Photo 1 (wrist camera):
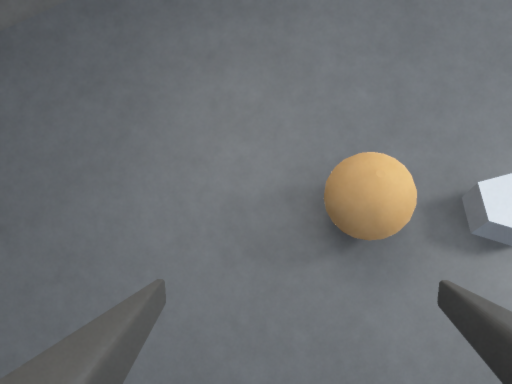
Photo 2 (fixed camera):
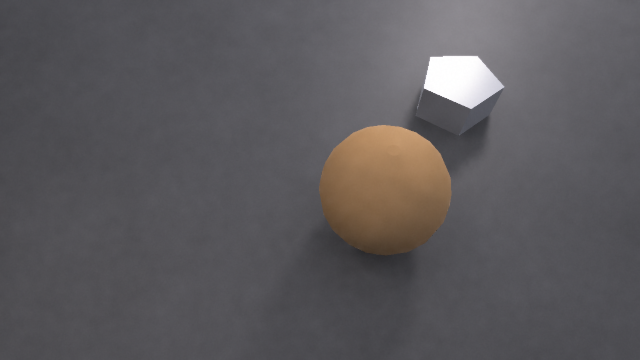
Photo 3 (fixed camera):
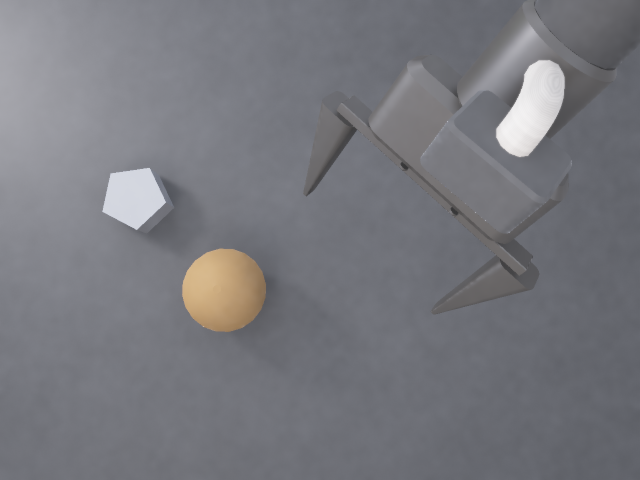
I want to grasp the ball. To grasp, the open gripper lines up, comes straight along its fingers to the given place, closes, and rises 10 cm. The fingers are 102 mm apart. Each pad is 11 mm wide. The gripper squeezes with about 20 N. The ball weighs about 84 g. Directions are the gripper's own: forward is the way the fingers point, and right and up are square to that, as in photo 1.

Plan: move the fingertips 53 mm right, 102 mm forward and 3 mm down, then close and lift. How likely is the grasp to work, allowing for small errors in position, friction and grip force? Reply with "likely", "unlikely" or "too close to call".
unlikely

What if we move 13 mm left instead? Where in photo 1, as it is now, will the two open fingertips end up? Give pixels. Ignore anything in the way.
(132, 290) and (402, 292)

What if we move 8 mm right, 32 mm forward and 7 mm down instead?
(202, 270) and (420, 271)

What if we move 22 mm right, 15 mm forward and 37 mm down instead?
(230, 350) and (466, 353)

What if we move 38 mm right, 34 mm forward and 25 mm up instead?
(265, 204) and (494, 203)

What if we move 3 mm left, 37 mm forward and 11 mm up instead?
(181, 232) and (396, 232)
